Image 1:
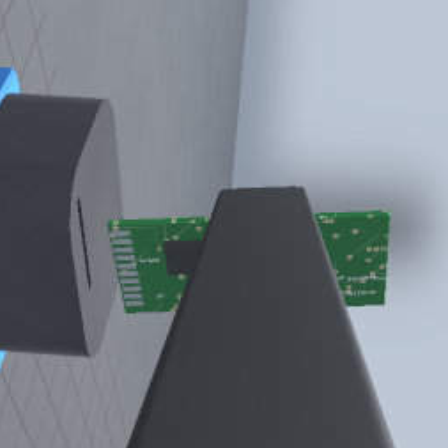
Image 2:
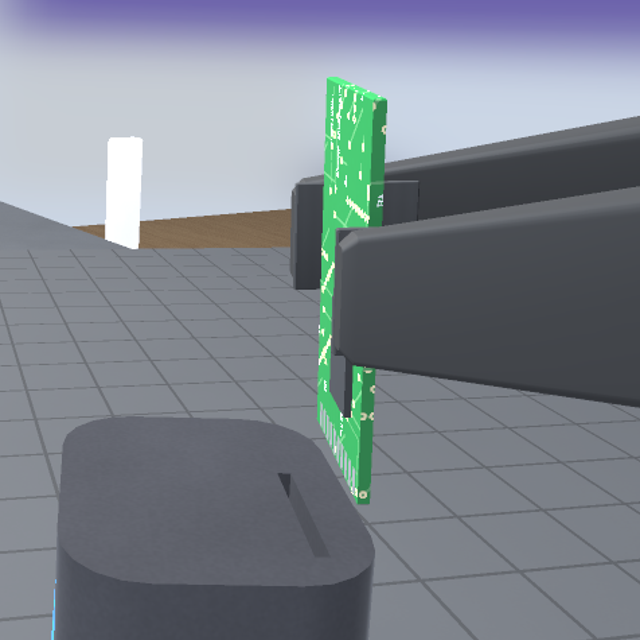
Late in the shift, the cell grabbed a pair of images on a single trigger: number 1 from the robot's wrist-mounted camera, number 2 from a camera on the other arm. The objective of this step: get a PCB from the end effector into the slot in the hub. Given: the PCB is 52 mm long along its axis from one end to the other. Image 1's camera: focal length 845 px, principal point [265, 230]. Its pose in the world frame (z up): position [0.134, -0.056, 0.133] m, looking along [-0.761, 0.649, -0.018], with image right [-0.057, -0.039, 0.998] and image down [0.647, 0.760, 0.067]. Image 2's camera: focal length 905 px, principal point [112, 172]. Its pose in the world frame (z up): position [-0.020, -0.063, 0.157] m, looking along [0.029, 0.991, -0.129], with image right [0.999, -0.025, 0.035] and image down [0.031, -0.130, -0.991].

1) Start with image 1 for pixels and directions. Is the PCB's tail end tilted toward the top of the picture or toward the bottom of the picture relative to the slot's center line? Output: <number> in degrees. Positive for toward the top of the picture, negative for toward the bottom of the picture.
6
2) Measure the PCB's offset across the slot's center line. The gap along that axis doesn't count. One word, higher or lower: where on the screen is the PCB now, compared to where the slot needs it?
lower
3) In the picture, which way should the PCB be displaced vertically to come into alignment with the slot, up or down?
Up
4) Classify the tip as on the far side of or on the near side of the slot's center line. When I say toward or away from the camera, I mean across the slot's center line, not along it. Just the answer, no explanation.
near side
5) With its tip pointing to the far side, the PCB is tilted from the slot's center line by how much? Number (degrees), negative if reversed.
1
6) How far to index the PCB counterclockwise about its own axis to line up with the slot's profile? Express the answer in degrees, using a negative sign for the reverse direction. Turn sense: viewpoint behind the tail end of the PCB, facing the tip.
1
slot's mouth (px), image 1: [84, 245]
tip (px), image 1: [117, 268]
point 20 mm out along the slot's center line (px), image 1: [185, 251]
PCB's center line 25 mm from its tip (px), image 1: [246, 264]
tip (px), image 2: [341, 459]
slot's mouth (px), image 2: [301, 511]
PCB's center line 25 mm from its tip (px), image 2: [347, 288]
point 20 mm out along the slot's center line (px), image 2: [310, 373]
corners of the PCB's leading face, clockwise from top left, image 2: [316, 420], [327, 419], [369, 505], [357, 505]
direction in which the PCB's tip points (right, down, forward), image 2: [0.02, 0.98, 0.21]
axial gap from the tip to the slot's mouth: 7 mm
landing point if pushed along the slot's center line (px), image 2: [337, 509]
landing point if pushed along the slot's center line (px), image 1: [78, 266]
